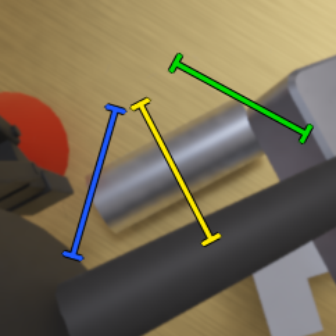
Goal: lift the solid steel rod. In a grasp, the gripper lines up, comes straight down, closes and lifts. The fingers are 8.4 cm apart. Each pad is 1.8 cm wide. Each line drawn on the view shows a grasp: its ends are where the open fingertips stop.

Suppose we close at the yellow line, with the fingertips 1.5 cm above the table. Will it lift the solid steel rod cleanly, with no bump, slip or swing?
Yes.
